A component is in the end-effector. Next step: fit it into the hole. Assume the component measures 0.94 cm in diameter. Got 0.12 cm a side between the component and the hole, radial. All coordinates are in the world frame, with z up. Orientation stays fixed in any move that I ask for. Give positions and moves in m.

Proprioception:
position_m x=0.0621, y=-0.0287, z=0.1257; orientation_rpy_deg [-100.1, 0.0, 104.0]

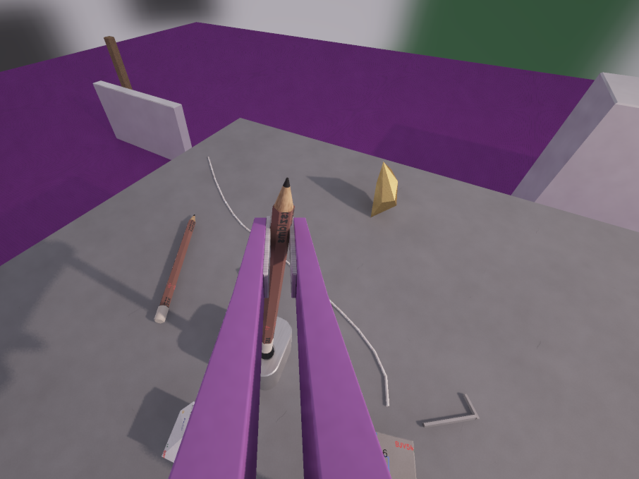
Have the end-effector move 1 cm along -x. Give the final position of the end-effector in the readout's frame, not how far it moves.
x=0.0521, y=-0.0287, z=0.1257
